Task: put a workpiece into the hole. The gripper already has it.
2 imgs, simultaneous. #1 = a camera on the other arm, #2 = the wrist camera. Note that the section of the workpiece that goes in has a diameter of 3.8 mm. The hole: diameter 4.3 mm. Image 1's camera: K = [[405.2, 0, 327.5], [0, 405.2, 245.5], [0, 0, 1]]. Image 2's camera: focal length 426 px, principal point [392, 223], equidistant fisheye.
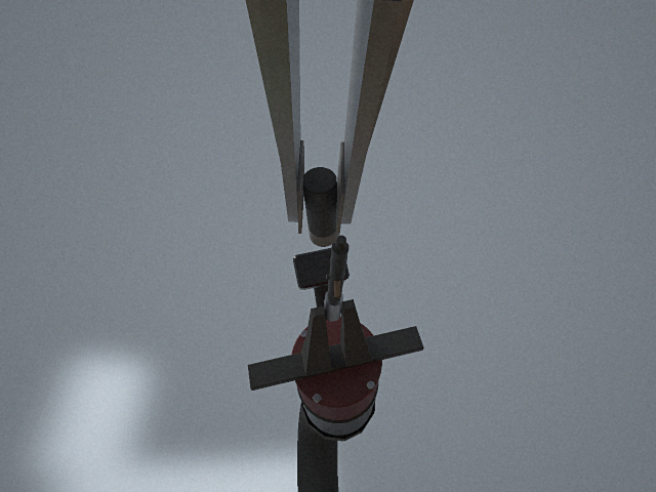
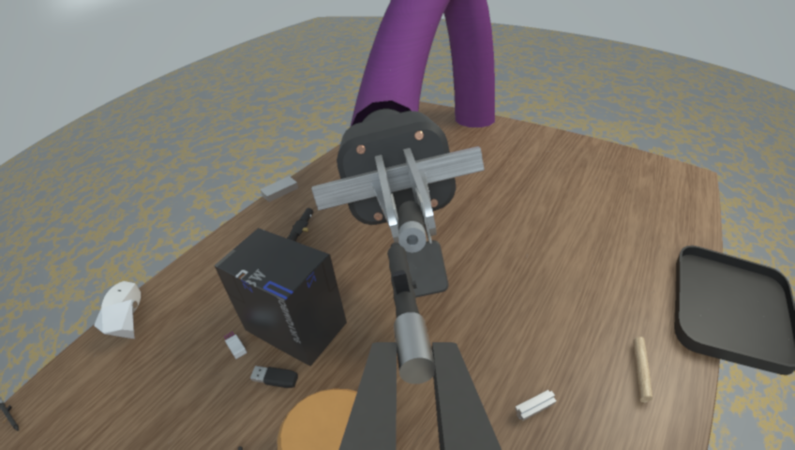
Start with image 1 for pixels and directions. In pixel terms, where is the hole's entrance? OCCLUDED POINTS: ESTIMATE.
[323, 234]

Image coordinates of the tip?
[341, 239]

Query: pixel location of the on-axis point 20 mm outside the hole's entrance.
[325, 262]

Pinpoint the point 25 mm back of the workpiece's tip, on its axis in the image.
[337, 273]

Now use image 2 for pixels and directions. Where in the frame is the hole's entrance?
[412, 240]

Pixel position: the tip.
[395, 246]

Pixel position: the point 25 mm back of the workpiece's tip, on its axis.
[401, 282]

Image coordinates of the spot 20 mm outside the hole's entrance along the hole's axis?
[414, 265]

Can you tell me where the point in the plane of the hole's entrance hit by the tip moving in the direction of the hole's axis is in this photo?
[395, 241]

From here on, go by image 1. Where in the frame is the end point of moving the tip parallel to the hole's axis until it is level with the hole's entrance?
[341, 232]

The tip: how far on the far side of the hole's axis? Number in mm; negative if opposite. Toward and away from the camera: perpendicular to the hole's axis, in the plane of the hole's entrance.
+0.7

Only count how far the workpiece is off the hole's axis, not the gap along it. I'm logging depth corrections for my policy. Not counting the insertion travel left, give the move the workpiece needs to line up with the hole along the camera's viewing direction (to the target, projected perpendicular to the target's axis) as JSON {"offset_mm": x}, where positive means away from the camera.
{"offset_mm": -0.7}

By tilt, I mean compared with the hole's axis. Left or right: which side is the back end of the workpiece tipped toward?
Left

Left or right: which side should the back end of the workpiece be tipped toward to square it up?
Right

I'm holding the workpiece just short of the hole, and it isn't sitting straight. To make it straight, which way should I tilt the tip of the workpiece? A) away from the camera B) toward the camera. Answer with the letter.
B
